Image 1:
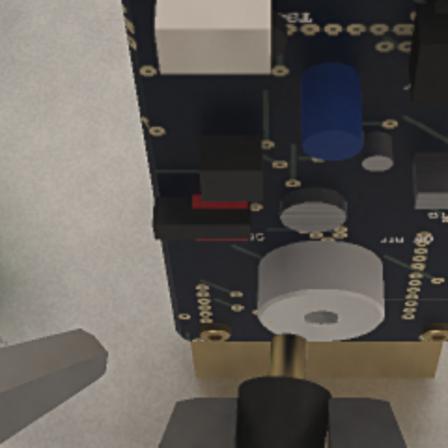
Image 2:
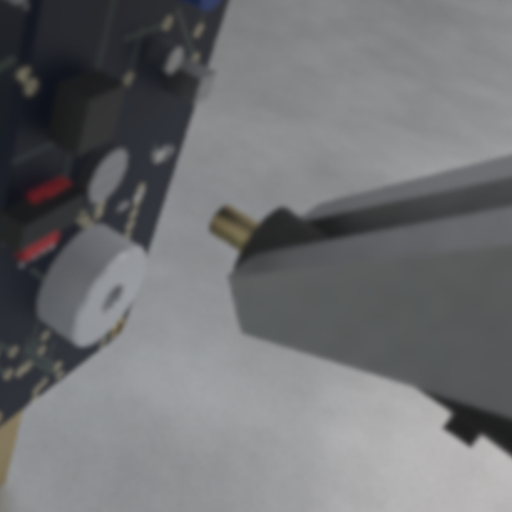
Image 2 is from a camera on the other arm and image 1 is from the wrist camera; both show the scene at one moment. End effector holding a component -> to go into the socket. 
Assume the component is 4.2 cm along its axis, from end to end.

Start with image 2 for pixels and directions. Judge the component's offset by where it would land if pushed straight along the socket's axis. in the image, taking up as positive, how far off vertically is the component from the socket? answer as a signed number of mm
+14.4 mm
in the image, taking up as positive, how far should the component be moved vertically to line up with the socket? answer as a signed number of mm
-14.4 mm
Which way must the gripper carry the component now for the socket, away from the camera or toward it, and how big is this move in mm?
Away from the camera, 16.1 mm.
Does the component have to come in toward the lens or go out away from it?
out
